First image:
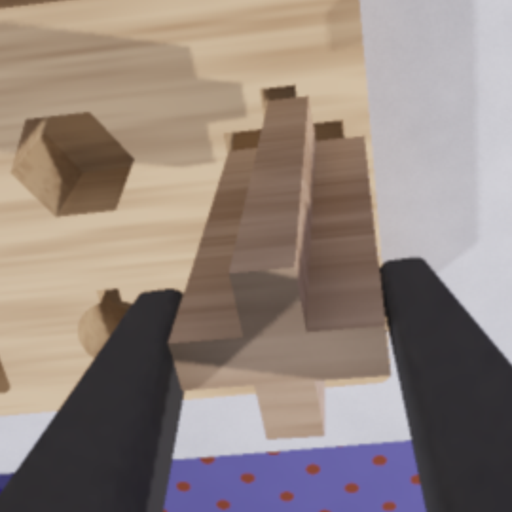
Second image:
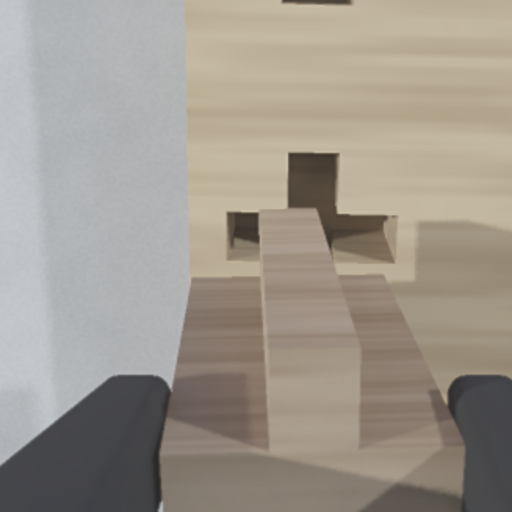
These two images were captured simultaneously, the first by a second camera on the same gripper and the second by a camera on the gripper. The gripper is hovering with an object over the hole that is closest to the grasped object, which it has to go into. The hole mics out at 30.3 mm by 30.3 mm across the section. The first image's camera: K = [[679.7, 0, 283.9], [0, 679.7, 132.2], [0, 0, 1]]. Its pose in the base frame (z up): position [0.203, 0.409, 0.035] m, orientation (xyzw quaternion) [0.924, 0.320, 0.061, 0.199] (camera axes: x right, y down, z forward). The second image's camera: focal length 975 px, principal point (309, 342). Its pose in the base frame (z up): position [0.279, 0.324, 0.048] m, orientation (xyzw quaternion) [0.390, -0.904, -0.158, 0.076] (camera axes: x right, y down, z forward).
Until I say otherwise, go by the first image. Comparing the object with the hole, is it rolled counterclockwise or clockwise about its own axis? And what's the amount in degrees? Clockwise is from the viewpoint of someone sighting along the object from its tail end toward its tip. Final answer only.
Counterclockwise, 1 deg

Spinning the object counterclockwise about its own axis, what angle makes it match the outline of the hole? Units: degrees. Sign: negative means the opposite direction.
-1

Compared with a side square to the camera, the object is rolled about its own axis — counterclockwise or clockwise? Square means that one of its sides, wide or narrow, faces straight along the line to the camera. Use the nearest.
Counterclockwise

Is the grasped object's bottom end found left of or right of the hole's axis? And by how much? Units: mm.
Right, 3.2 mm

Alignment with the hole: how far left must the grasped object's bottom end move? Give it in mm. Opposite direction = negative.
3.2

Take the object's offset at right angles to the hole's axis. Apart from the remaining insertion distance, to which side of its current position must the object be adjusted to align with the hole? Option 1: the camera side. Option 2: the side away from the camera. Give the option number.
2

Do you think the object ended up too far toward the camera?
Yes

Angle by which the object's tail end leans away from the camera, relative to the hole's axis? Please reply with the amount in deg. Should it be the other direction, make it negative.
0

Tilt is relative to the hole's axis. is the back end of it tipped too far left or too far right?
left
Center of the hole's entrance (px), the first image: (285, 142)
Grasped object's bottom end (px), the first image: (298, 161)
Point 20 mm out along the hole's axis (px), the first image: (283, 179)
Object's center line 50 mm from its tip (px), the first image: (284, 307)
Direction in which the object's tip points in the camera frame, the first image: [0.06, -0.41, 0.91]
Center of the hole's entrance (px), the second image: (311, 238)
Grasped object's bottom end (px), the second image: (288, 302)
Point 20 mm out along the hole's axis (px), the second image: (313, 268)
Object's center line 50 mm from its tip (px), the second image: (307, 440)
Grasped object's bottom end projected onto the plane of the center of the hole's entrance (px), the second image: (289, 265)
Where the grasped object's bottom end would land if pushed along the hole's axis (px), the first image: (298, 122)

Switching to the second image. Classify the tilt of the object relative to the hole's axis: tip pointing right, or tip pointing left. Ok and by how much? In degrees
Left, 3 deg
